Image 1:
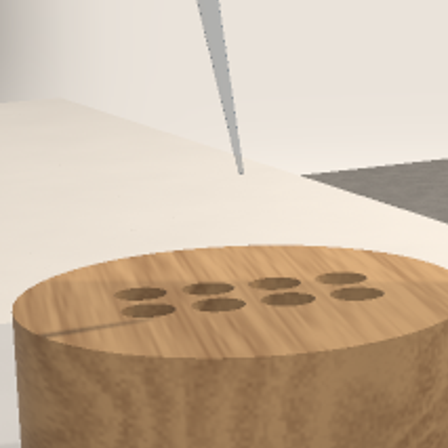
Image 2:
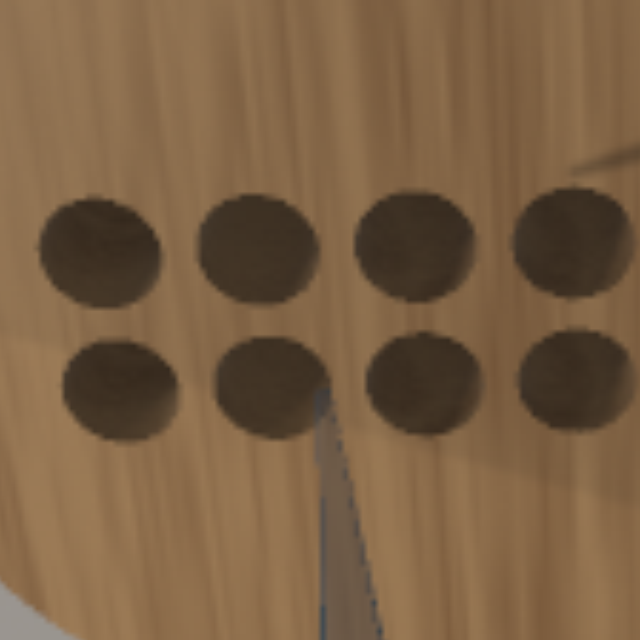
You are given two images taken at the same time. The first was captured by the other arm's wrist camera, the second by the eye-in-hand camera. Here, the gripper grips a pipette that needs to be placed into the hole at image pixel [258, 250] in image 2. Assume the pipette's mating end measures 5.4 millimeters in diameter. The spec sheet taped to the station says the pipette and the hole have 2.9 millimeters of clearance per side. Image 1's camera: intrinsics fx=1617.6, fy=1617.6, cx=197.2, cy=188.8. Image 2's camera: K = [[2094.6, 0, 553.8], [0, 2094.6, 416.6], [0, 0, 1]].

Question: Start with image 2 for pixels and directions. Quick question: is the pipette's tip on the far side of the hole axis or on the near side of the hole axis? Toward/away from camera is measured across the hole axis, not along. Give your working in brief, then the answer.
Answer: Image 2: tip at (324, 393), hole at (258, 250)
Image 1: tip at (241, 173), hole at (288, 299)
Let g be the gap along the axis, d the offset away from image 2's camera, and s the offset to the right in image 2
s ≈ 8.1 mm
In image 2 it looks 9.3 mm out along the axis: 0.45 g + 0.89 d - 0.04 s = 9.3
In image 1 it looks 25.1 mm out along the axis: 0.97 g + 0.24 d + 0.03 s = 25.1
Solving: g = 26.2 mm, d = -2.4 mm
Answer: Near side
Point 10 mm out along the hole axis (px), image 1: (286, 250)
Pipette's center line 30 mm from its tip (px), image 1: (212, 25)
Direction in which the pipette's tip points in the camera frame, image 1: [0.19, 0.96, 0.20]
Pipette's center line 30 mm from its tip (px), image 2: (349, 610)
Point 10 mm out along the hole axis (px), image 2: (243, 301)
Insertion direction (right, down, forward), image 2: [0.00, -0.51, 0.86]
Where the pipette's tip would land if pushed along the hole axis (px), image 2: (352, 247)
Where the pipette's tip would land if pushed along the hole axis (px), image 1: (246, 302)
